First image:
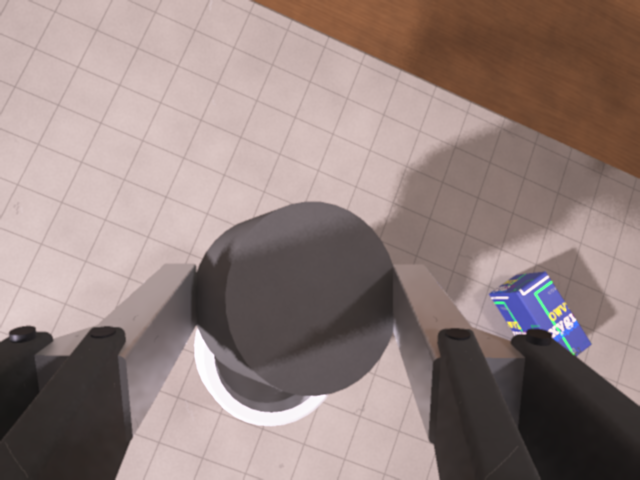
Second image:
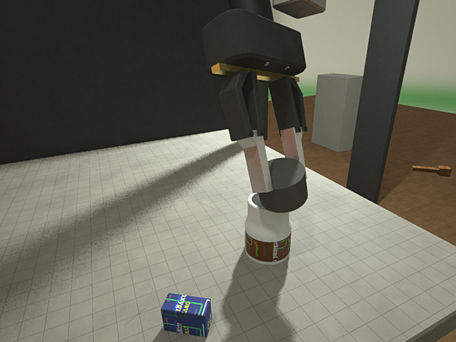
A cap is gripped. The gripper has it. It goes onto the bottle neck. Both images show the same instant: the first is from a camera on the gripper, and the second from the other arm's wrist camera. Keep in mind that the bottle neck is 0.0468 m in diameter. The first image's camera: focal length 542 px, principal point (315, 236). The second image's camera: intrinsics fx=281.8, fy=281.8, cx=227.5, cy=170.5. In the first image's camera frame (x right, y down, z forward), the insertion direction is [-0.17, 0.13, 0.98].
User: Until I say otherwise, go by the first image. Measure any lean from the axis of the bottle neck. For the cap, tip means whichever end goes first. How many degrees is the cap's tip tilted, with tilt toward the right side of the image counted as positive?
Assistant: -17.2°
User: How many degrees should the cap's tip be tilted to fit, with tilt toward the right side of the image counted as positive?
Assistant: 17.2°
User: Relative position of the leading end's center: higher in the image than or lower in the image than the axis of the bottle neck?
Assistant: Higher
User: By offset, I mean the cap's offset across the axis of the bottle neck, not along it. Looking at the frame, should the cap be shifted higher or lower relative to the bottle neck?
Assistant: Lower
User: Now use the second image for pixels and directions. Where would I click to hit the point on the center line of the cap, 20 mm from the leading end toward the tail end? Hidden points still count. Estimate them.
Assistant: (280, 181)
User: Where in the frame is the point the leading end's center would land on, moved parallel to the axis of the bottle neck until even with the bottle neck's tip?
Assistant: (283, 204)
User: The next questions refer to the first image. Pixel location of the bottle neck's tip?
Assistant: (273, 352)
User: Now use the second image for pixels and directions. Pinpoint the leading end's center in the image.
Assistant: (283, 195)
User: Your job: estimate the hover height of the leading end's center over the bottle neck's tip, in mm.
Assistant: 10.1
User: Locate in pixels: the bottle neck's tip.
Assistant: (268, 199)
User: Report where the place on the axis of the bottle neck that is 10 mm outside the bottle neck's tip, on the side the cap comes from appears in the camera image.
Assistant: (268, 191)
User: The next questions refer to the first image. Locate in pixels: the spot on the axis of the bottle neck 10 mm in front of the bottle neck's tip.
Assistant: (276, 354)
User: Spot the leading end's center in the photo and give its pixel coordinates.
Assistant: (272, 296)
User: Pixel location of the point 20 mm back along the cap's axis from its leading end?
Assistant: (299, 296)
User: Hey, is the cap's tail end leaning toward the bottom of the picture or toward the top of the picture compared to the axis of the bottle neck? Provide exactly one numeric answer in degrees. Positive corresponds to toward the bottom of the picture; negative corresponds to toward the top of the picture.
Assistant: 1.2
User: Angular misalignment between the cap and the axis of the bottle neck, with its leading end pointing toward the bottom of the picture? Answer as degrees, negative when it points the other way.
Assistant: -1.2
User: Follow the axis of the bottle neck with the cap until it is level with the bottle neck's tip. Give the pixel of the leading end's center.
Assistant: (269, 297)
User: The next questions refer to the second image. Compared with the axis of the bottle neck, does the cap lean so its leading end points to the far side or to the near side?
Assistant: Far side
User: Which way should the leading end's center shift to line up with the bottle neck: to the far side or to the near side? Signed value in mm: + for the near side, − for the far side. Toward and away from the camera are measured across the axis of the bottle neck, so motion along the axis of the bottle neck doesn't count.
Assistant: -8.7
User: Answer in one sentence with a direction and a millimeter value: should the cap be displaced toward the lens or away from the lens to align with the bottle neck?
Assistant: It should be displaced 8.7 mm away from the lens.
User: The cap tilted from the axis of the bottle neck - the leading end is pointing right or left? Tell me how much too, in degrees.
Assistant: 10.5° right
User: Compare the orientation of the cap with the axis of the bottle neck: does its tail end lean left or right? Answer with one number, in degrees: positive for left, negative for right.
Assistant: 10.5
